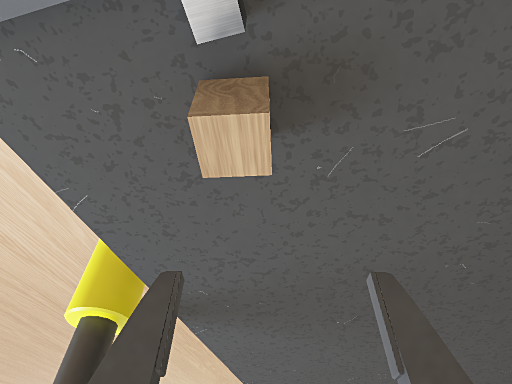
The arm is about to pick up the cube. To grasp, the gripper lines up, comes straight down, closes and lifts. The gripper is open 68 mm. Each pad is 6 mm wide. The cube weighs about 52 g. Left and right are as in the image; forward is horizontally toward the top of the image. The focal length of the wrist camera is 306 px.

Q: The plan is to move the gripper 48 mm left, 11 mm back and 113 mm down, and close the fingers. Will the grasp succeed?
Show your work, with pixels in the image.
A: Open fingertips: [145, 130] and [247, 129]
Their height above the table: 18 mm
Way in: a finger hits the cube at [248, 150].
Answer: No.

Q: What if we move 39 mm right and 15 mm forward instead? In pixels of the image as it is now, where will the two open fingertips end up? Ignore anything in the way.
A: [291, 253] and [497, 254]
